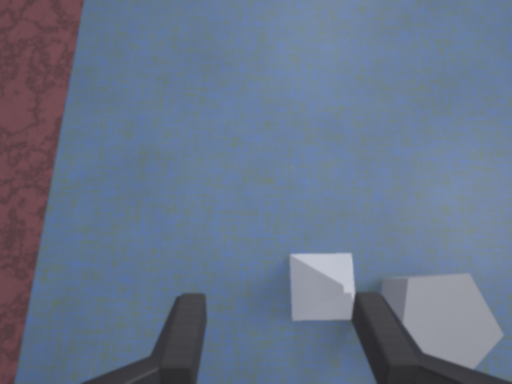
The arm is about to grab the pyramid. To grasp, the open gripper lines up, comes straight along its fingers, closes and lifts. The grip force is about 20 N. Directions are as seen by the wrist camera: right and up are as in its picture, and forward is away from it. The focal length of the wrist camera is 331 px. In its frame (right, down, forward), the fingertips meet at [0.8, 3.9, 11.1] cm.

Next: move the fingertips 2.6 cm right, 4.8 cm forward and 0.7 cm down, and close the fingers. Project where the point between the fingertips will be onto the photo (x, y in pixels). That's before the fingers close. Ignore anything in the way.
[325, 287]

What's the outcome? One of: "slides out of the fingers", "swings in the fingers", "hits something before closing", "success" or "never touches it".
success

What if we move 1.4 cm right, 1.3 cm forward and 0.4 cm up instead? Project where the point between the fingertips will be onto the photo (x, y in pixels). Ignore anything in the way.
[313, 283]

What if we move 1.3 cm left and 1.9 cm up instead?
[239, 250]
